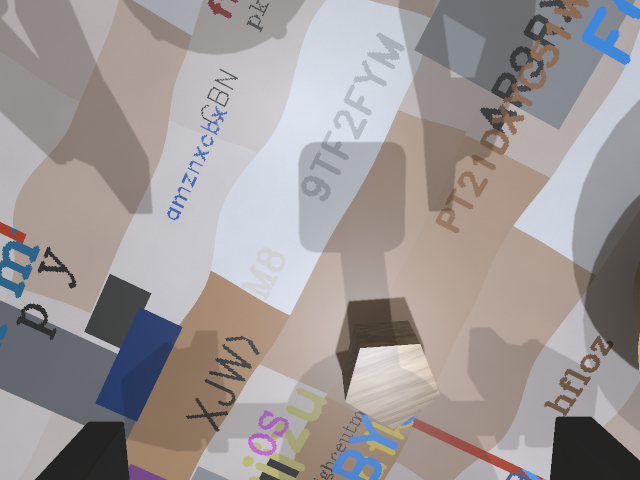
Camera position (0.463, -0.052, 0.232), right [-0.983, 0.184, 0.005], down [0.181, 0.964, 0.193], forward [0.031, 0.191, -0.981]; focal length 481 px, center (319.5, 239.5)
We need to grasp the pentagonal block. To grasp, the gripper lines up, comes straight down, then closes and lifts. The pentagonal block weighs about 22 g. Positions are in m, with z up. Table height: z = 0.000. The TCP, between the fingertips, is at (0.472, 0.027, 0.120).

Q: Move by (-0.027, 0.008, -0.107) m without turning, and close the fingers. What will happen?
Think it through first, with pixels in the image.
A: Open fingertips: (272, 321) and (502, 319)
Their height above the table: 0.013 m
Way in: clear.
The fingers overlap it by 0.016 m from their tips.
Width at the pads: 0.029 m
Once gripped, the pads press on it about 20° from head-on.
Weight: about 22 g
Center of mass: (387, 369), 0.017 m horizontally from the middle of where it's gripped
The pads can hold that.
Answer: It's held firmly, and lifts cleanly.
